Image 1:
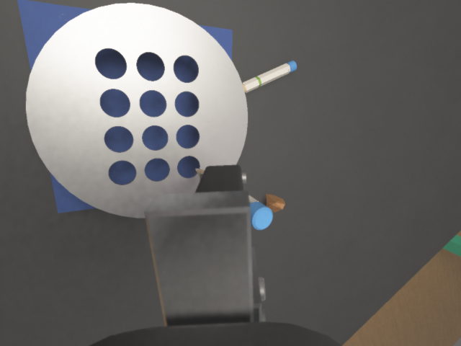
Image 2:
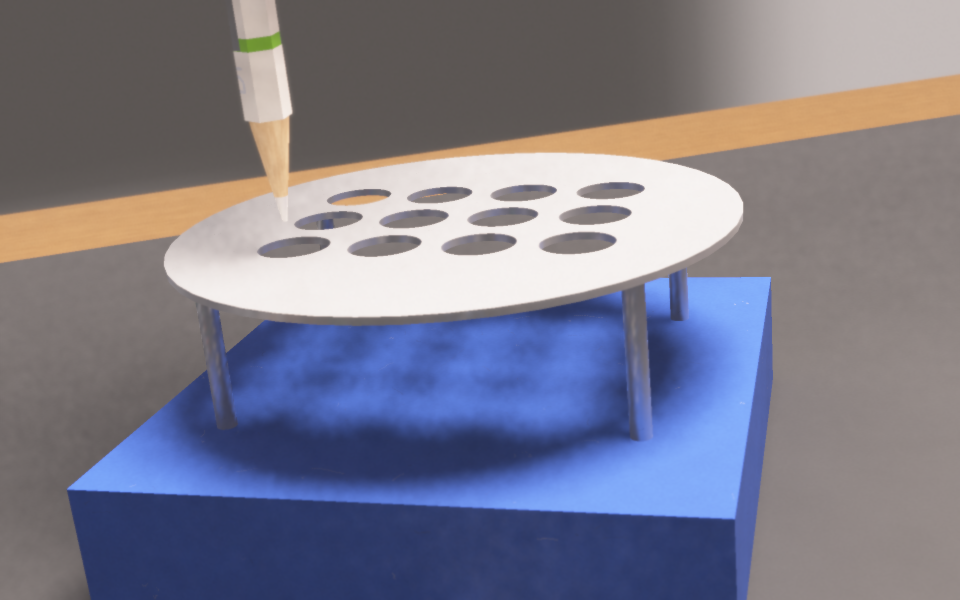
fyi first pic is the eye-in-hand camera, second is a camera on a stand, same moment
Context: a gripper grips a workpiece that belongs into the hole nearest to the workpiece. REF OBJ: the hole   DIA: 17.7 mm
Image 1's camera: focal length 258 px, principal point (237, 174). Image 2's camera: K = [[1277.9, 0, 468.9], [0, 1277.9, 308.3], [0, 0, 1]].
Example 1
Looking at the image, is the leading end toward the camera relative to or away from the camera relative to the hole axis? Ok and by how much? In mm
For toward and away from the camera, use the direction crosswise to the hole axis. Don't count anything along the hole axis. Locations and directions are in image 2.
toward, 3.2 mm
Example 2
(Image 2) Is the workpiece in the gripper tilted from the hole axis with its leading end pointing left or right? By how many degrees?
right, 0.6°
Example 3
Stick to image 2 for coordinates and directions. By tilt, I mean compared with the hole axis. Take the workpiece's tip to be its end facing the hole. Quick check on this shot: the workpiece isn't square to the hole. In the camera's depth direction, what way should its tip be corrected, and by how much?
Toward the camera, 2.9°
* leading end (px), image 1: (196, 169)
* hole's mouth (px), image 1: (188, 167)
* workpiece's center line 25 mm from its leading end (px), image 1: (208, 178)
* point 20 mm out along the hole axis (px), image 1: (196, 174)
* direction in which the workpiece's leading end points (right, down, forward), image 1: [-0.47, -0.26, 0.85]
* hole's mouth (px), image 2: (294, 246)
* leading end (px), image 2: (285, 220)
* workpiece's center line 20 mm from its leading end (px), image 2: (272, 138)
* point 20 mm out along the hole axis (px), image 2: (282, 165)
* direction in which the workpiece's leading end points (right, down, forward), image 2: [0.10, 0.92, 0.37]
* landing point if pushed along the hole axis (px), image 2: (289, 251)
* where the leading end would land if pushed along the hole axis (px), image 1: (193, 166)
